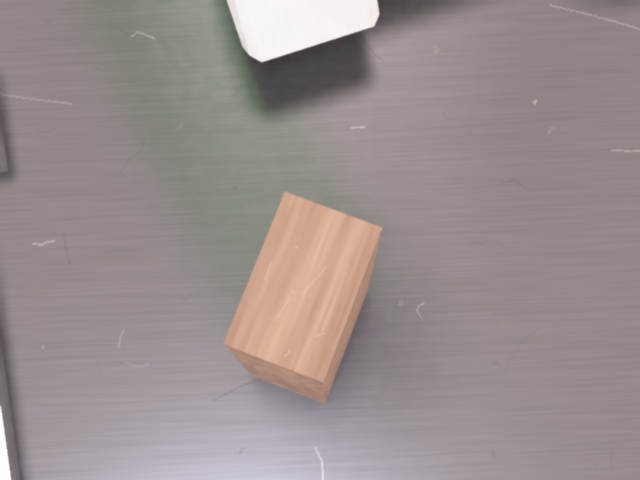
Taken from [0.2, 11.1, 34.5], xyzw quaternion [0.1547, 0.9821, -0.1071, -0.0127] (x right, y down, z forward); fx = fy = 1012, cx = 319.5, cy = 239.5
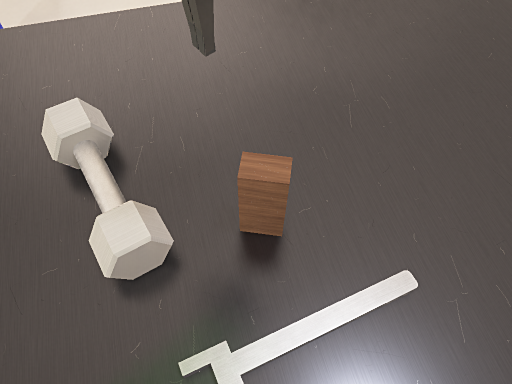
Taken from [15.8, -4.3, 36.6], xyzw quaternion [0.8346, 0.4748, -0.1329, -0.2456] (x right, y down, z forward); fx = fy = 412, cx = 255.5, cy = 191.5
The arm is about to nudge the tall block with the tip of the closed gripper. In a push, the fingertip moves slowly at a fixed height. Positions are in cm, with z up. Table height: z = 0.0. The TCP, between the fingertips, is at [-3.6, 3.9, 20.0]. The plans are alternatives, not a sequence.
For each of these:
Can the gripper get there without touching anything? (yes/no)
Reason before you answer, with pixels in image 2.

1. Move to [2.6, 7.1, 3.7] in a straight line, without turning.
Path of the gripper's tip: [204, 48] to [284, 226]
Height above the table: 20.0 cm to 3.7 cm
After 11.6 cm, a finger hits the tall block at [258, 180].
Answer: no

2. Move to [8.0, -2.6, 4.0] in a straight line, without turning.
Path of the gripper's tip: [204, 48] to [218, 336]
Height above the table: 20.0 cm to 4.0 cm
Nothing is in the way.
Answer: yes

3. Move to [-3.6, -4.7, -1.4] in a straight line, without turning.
Path of the gripper's tip: [204, 48] to [147, 256]
Height above the table: 20.0 cm to -1.4 cm
After 17.1 cm, a finger hits the dumbbell at [150, 216].
Answer: no

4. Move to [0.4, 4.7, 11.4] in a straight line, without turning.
Path of the gripper's tip: [204, 48] to [249, 171]
Height above the table: 20.0 cm to 11.4 cm
Nothing is in the way.
Answer: yes

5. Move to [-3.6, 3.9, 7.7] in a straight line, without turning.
Path of the gripper's tip: [204, 48] to [217, 166]
Height above the table: 20.0 cm to 7.7 cm
Nothing is in the way.
Answer: yes
